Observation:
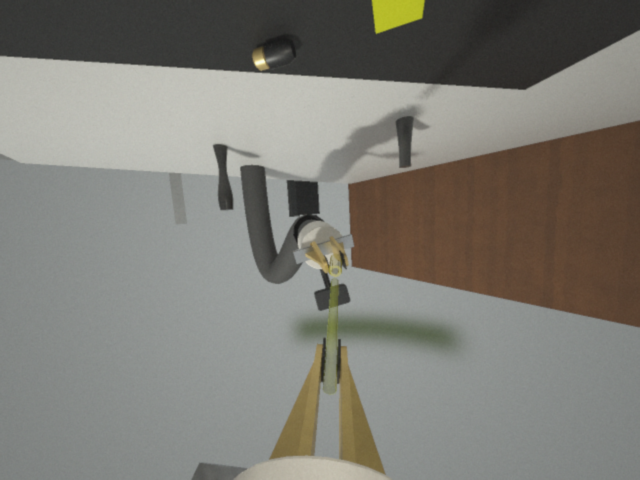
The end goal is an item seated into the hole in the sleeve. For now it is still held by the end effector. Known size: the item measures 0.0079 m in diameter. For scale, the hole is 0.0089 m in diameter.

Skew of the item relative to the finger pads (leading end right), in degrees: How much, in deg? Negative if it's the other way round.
0

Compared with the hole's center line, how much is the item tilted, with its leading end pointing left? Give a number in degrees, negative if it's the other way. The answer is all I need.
0

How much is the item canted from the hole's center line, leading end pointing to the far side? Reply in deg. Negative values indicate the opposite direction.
0

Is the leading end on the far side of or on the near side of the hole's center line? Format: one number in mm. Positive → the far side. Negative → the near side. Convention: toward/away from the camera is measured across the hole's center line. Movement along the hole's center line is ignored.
0.0
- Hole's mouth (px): (335, 271)
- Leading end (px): (334, 280)
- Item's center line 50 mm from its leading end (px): (333, 309)
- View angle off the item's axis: 29°
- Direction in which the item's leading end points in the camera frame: [0.09, -0.31, 0.95]

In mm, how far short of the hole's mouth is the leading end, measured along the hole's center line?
Can't tell exactly at this size: about 8 to 34 mm. A closer look would settle it.
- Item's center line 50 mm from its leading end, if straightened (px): (333, 309)
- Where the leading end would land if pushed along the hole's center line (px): (335, 271)
